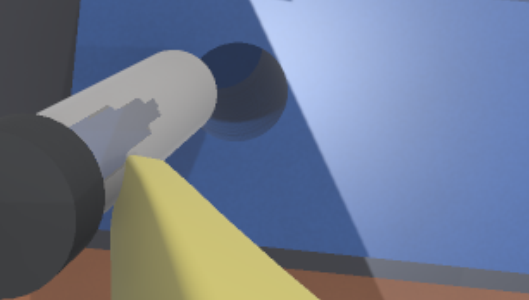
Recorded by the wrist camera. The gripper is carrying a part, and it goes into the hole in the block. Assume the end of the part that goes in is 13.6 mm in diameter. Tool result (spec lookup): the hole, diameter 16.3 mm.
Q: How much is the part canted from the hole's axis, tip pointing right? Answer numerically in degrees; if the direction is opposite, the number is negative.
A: 13.6

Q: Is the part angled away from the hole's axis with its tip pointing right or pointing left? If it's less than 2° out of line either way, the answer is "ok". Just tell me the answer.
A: right

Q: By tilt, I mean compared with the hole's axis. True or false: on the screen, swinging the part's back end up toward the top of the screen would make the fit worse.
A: True

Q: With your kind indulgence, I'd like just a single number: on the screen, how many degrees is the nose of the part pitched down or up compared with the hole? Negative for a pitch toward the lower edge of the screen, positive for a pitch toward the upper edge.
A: -4.8°

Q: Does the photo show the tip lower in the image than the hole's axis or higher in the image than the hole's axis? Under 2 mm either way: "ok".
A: ok

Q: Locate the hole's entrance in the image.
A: [236, 92]

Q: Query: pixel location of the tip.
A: [175, 92]

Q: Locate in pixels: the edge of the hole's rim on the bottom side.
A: [235, 141]

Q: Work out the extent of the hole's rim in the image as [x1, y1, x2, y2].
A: [185, 42, 287, 141]

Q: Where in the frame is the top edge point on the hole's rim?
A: [238, 42]

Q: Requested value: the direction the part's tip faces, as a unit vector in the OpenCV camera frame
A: [0.27, -0.17, 0.95]

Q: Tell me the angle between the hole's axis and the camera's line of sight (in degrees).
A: 13.8

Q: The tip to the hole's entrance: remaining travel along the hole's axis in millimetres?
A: Can't tell exactly from nearly end-on: roughly 0 to 20 mm. A side view would settle it.

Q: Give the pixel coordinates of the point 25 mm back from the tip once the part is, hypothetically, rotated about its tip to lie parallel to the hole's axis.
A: [182, 132]

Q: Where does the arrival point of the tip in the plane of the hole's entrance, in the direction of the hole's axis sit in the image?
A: [174, 88]

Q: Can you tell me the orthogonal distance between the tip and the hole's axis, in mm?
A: 10
